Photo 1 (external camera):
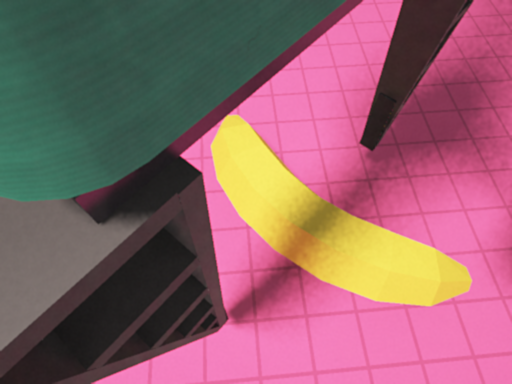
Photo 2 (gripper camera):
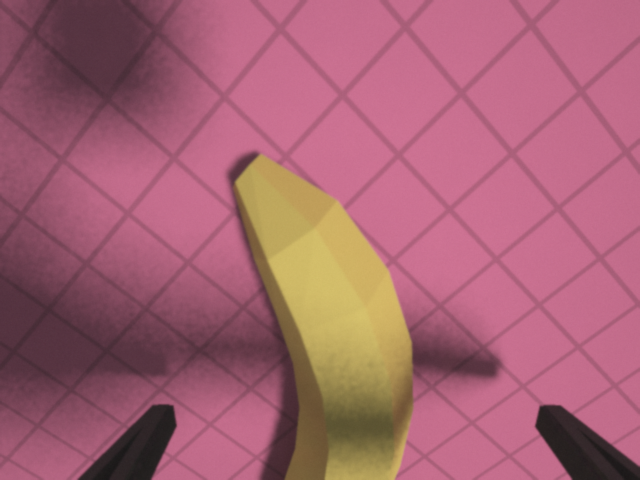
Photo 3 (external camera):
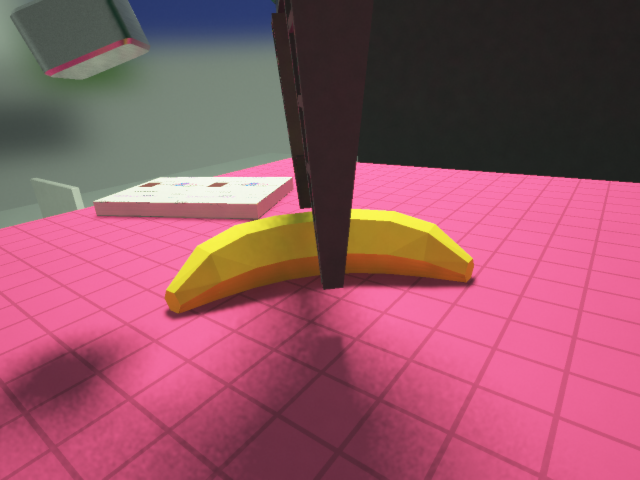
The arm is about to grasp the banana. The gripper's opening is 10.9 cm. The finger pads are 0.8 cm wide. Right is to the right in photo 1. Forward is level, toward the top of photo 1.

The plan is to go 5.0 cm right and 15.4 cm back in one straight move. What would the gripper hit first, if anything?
The banana
